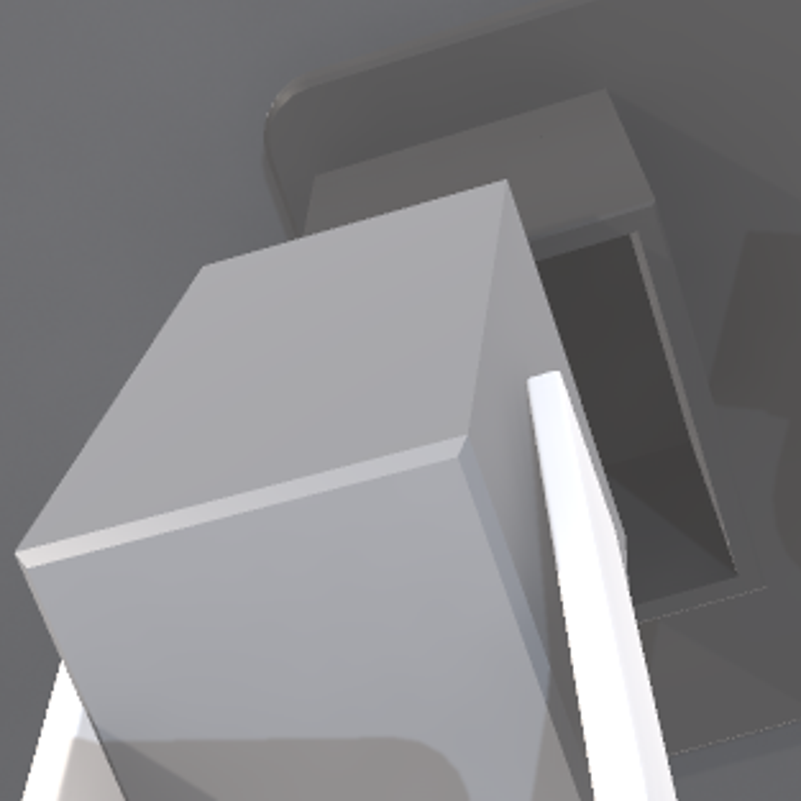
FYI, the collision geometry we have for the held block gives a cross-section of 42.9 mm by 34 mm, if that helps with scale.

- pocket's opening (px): (536, 454)
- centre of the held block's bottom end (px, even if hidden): (418, 399)
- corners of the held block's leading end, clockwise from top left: (216, 268), (501, 187), (614, 526), (341, 593)
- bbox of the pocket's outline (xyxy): [321, 231, 738, 659]
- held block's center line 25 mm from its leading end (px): (390, 519)
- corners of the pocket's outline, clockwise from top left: (321, 324), (637, 231), (738, 576), (442, 659)
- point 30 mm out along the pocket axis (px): (560, 615)
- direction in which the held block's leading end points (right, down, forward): [0.08, -0.27, 0.96]
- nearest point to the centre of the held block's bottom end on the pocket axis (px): (538, 466)
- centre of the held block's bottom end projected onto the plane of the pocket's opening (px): (418, 387)
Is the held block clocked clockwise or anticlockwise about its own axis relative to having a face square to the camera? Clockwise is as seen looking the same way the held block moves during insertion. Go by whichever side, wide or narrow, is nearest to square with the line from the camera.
anticlockwise
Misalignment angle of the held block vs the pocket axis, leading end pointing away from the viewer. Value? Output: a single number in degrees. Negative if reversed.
1
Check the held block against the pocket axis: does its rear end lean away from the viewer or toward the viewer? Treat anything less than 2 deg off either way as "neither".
neither
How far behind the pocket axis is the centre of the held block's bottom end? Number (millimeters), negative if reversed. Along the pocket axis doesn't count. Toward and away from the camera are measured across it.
-9.4
